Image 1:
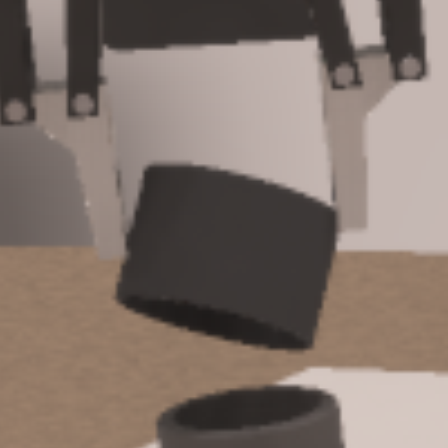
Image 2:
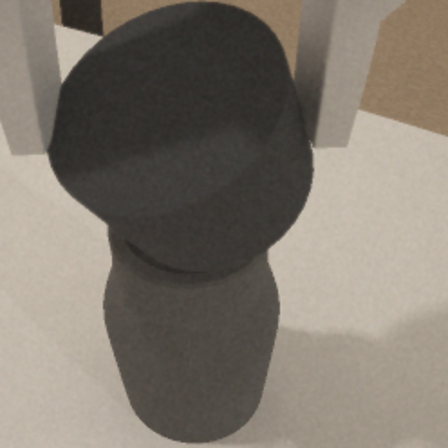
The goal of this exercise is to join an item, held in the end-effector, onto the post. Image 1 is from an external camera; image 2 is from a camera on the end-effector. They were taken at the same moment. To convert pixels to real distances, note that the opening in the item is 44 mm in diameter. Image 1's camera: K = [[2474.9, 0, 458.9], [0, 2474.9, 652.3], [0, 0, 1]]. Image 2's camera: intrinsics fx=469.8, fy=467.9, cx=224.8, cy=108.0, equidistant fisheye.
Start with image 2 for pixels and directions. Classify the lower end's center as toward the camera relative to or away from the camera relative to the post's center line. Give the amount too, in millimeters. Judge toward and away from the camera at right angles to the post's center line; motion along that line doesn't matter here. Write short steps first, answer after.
Image 2: lower end at (210, 172), post at (189, 221)
Image 1: lower end at (213, 323), post at (246, 409)
Let g be the gap along the axis, d the offset away from image 2's camera, and s the offset to the right in image 2
s ≈ 5.4 mm
In image 2 it looks 11.2 mm out along the axis: 0.71 g + 0.71 d - 0.02 s = 11.2
In image 1 it looks 20.7 mm out along the axis: 0.97 g - 0.24 d + 0.01 s = 20.7
Solving: g = 20.2 mm, d = -4.3 mm
Answer: 4.3 mm toward
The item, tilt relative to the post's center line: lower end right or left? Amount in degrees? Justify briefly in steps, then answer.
Lower end at (210, 172)
30 mm back along its center line: (159, 96)
If it were straight, that would be at (213, 53)
The difference has a component of 52.8 px left
At about 5.32 px/mm, that's 52.8 / 5.32 = 9.9 mm
Its upper end leans asin(9.9 / 30) = 19° that way, so its lower end points right
Answer: 19° right
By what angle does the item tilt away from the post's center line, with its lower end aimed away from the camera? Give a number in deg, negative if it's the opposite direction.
22
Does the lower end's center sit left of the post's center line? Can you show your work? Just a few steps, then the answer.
Lower end at (210, 172), post at (189, 221)
Gap along the axis ≈ 20.2 mm
Pushed straight on, it lands at (209, 233)
Its miss has a component of 20.7 px right
Scale that way ≈ 3.85 px/mm
Offset = 20.7 / 3.85 = 5.4 mm
Answer: no
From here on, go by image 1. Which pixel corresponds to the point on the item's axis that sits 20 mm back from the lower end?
(233, 240)
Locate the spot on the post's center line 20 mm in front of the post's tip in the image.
(236, 325)
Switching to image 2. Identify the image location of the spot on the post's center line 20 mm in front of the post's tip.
(187, 162)
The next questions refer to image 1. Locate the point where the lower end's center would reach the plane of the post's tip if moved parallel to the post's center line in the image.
(224, 407)
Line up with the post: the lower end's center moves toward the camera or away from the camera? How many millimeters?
4.5 mm toward
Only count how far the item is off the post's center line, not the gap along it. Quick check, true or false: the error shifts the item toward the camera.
False
